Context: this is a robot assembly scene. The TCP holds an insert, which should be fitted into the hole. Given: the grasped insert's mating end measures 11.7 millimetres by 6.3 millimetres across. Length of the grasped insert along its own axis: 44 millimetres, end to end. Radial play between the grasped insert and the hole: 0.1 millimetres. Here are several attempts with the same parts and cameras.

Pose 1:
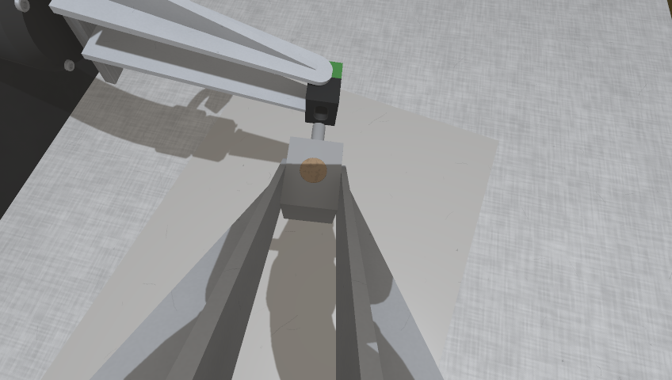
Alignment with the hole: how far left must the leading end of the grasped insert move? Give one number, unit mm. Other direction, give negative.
-0.1
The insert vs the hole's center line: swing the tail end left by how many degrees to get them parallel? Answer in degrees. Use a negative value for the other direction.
0
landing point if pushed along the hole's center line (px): (320, 113)

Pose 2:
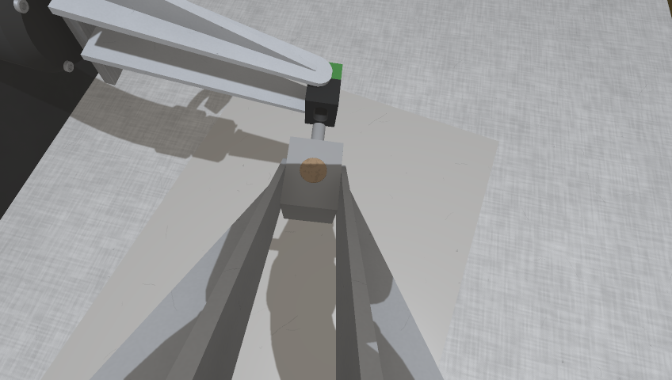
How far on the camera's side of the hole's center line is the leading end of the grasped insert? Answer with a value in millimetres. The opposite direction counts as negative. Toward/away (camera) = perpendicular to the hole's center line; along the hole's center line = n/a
0.0
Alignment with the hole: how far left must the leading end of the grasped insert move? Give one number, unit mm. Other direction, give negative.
0.0
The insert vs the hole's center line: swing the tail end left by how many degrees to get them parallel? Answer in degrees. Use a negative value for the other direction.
0
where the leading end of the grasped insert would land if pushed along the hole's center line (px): (320, 114)

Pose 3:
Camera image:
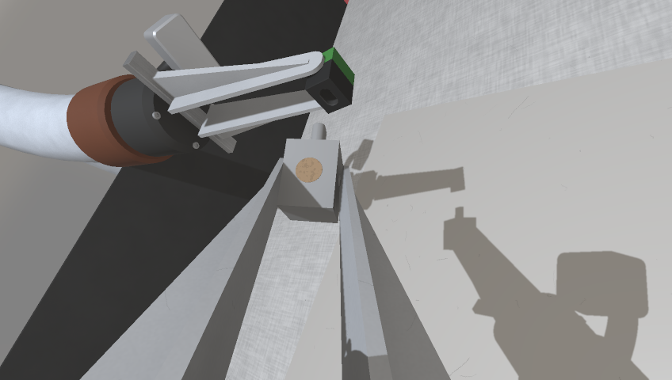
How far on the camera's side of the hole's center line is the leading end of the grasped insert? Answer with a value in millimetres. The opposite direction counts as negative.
1.9
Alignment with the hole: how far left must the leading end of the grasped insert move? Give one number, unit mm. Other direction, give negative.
-1.8
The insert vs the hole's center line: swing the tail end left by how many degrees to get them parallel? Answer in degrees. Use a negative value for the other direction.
2
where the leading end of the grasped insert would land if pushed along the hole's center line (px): (325, 94)

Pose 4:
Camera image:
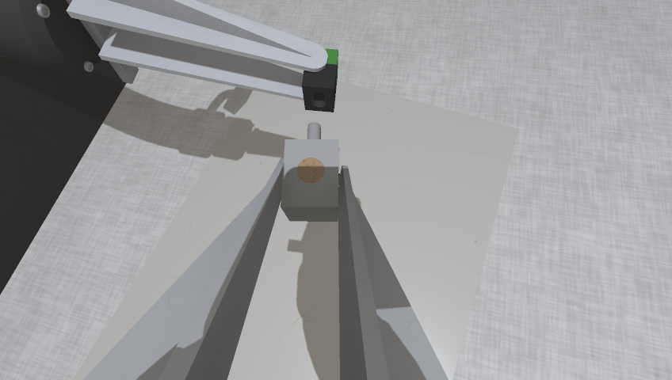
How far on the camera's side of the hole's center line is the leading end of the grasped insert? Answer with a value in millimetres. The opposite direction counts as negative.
2.0
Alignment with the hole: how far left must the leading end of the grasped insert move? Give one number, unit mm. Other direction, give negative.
-0.2
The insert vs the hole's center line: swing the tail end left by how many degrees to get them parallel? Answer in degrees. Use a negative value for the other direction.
5
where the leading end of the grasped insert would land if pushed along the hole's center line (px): (318, 97)

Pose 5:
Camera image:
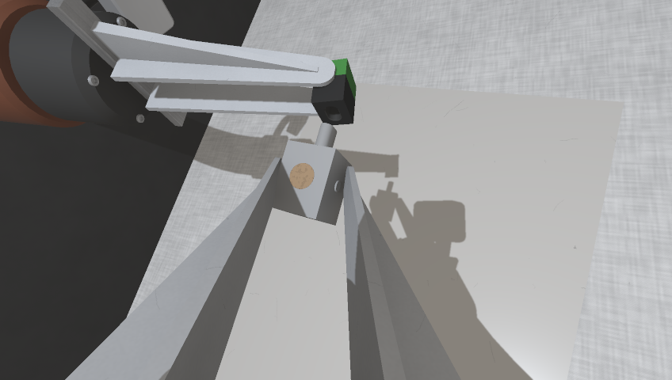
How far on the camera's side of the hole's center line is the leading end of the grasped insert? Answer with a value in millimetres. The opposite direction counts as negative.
2.6
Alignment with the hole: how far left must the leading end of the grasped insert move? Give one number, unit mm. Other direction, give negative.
-1.1
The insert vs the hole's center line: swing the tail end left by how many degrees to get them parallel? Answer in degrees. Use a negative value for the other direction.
-10
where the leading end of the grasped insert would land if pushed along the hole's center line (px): (331, 110)

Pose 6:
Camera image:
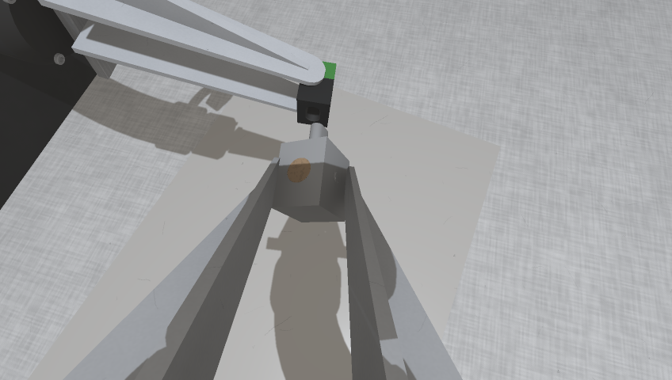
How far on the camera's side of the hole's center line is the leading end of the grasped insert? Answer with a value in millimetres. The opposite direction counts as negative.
-1.4
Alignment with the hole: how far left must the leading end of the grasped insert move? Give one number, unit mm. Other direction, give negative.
4.5
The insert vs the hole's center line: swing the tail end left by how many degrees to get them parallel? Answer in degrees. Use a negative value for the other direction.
2
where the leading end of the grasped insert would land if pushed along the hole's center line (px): (321, 117)

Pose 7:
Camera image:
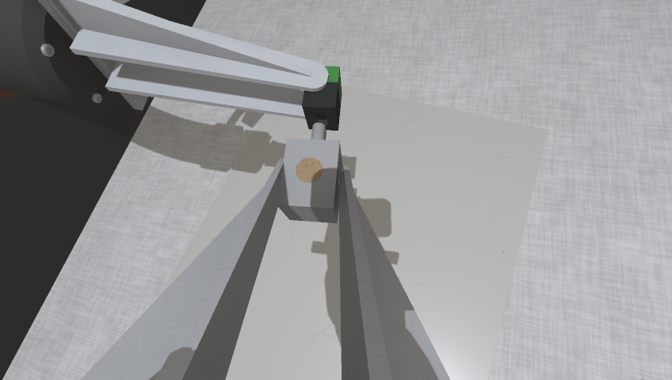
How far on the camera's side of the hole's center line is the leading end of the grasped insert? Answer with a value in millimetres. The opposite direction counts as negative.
0.0
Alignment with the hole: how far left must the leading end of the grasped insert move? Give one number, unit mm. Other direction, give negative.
-0.1
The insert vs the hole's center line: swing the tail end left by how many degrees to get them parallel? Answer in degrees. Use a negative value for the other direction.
0
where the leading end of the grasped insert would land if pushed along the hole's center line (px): (320, 119)
